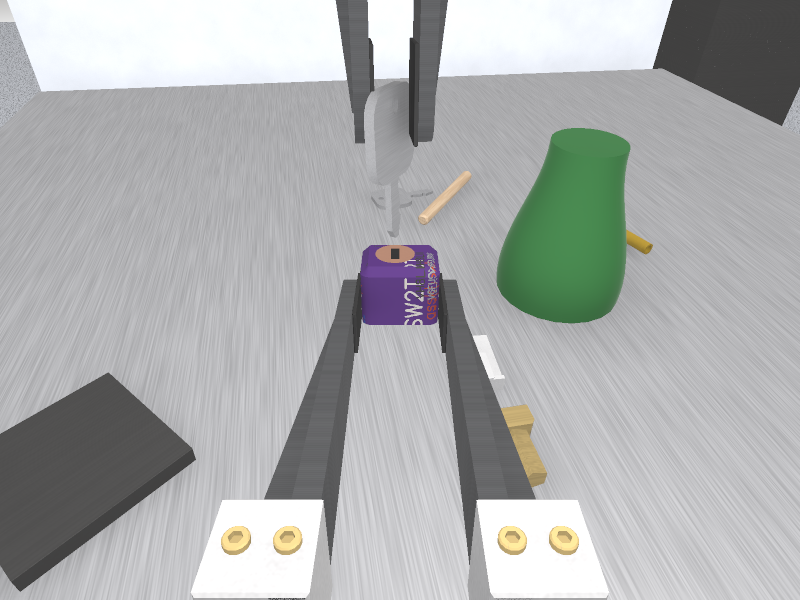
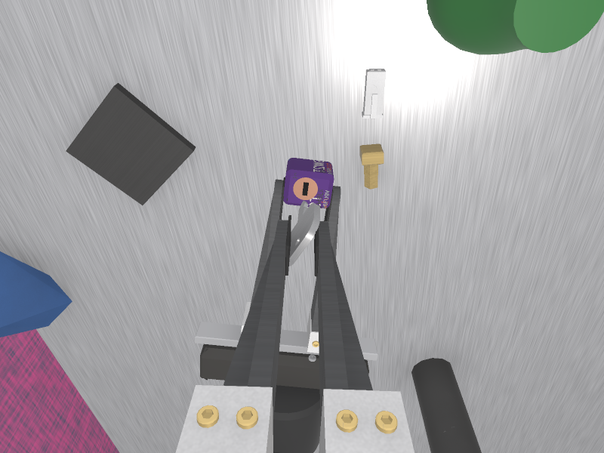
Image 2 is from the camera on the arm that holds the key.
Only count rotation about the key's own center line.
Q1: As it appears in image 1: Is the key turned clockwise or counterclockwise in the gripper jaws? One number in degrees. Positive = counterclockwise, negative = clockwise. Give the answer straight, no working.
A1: -30
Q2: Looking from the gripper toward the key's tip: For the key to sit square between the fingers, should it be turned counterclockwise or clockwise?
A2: Counterclockwise
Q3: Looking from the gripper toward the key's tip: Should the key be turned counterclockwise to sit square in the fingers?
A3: Yes
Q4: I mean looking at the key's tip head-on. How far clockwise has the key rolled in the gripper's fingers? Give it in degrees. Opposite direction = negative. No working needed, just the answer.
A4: -30
